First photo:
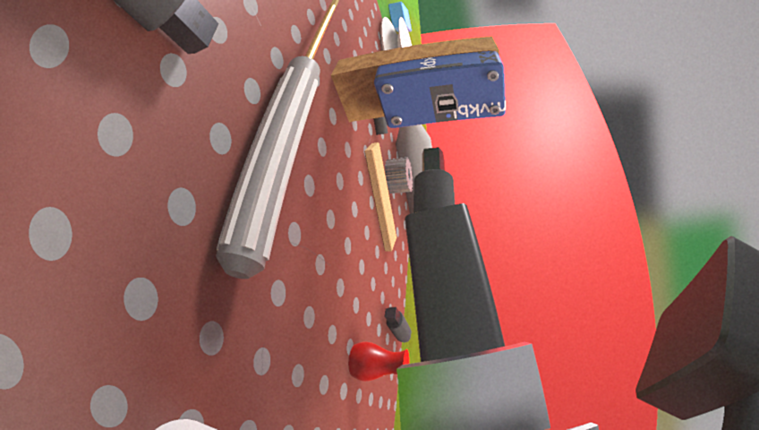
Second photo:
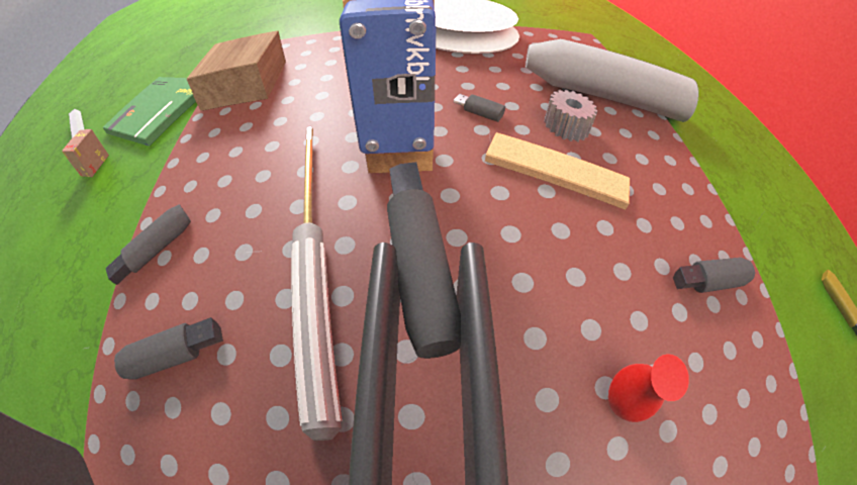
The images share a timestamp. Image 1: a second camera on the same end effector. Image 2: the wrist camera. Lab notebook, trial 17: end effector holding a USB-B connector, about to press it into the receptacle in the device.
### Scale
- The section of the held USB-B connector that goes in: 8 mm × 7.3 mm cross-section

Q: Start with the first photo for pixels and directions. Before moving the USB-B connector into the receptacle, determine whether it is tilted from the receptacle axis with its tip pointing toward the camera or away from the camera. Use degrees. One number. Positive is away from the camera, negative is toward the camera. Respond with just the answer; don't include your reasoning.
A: -8

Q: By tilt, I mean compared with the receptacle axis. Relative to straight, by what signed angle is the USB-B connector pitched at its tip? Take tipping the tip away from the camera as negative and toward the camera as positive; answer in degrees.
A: +8°

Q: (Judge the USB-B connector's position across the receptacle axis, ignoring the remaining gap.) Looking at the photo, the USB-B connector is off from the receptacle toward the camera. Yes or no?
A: No

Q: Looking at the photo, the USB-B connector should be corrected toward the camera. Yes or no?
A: Yes

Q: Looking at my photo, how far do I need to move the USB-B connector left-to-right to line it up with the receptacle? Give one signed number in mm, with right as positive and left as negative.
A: +7 mm

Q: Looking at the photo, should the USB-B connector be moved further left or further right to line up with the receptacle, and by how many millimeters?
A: Further right, 7 mm

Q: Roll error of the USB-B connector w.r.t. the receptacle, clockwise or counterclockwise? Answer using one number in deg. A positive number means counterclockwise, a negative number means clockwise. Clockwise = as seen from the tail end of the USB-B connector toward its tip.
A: 0

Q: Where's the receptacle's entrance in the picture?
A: (446, 103)

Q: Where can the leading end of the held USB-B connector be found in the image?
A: (432, 153)

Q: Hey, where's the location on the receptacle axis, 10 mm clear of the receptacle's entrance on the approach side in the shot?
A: (447, 115)

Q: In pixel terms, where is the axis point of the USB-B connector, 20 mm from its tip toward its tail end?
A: (434, 198)

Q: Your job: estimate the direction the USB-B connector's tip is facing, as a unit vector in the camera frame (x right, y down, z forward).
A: [0.07, -0.86, 0.51]

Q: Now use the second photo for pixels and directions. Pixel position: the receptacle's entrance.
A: (401, 87)

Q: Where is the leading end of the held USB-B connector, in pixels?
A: (403, 173)

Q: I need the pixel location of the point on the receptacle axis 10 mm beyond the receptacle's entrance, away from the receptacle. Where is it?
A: (401, 104)

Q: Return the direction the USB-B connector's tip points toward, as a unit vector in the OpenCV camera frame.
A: [-0.18, -0.81, 0.56]

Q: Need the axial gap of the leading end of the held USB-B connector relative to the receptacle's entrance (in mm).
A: 34 mm

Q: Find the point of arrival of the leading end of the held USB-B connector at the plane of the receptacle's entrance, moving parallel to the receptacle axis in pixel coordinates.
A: (403, 103)

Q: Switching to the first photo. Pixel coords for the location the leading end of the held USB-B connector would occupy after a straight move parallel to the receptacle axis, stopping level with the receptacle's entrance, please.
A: (432, 105)
